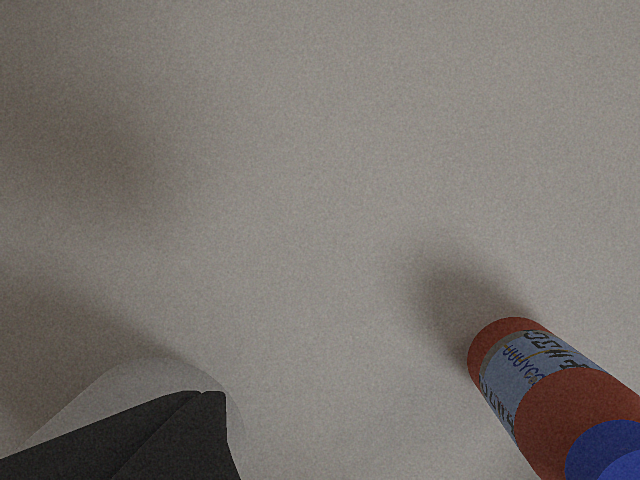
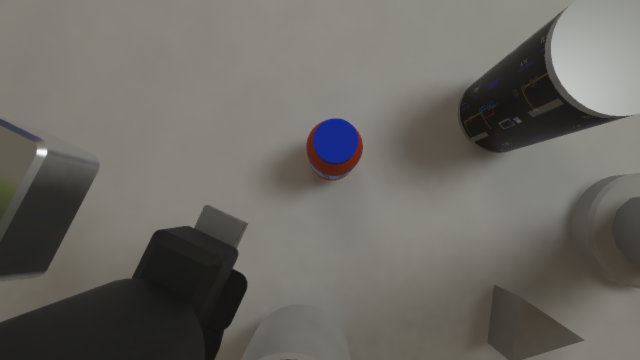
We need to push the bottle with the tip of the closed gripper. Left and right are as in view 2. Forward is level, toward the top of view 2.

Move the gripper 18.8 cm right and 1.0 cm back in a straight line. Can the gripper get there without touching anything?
Yes.
